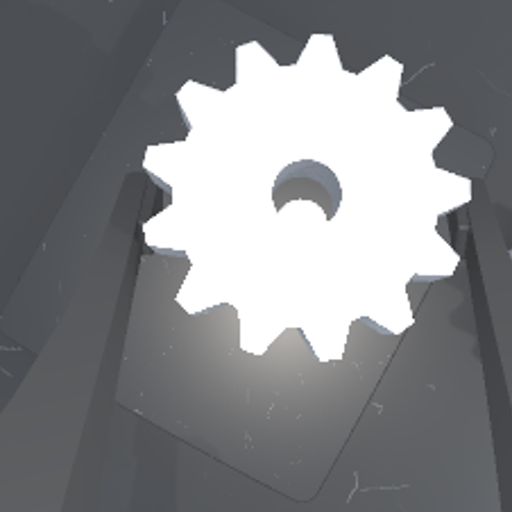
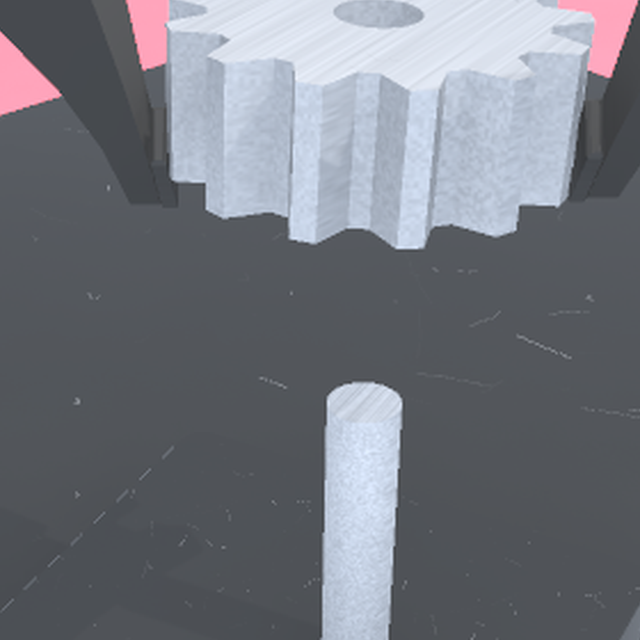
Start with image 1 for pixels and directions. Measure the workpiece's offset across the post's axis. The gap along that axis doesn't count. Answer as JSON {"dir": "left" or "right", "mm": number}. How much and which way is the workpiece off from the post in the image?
{"dir": "left", "mm": 1}
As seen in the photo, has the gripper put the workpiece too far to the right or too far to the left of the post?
It has put it too far to the left.
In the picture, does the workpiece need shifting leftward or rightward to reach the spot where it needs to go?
It needs shifting rightward.
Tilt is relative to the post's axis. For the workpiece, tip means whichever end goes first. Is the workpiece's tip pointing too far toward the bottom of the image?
Yes
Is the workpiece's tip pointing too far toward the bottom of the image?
Yes
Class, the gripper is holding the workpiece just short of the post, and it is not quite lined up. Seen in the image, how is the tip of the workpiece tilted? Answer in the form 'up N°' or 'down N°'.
down 2°
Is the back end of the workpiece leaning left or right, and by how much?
Right, 2°
